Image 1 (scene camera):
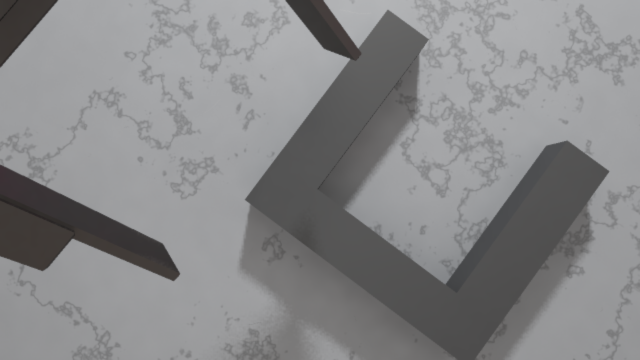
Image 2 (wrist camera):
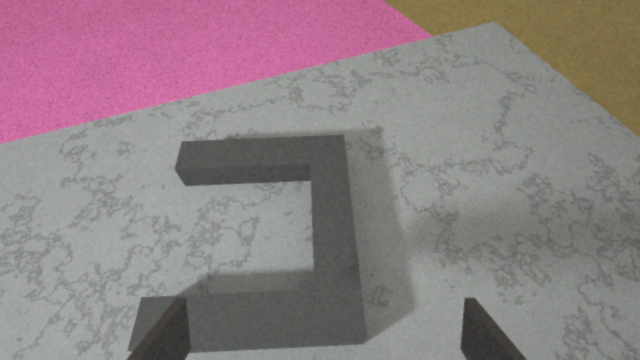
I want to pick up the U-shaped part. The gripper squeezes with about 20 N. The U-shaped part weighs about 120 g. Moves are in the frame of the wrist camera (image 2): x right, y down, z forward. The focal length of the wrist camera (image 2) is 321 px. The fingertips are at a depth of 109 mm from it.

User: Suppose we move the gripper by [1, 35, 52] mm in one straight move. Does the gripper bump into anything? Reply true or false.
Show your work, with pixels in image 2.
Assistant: Path of the gripper's tip: [324, 322] to [324, 346]
Height above the table: 62 mm to -1 mm
After 42 mm, a finger hits the U-shaped part at [217, 345].
Answer: true

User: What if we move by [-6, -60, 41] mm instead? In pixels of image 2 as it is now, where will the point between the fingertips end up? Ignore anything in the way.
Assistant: [311, 153]

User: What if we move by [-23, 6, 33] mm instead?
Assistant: [272, 301]
